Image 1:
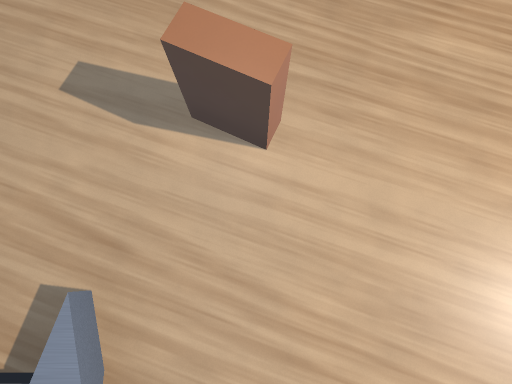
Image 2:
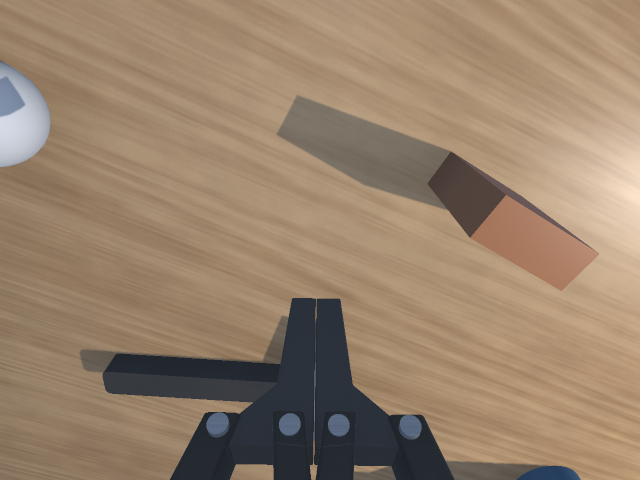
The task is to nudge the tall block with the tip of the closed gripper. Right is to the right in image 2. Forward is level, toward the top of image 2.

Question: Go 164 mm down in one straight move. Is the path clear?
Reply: No.
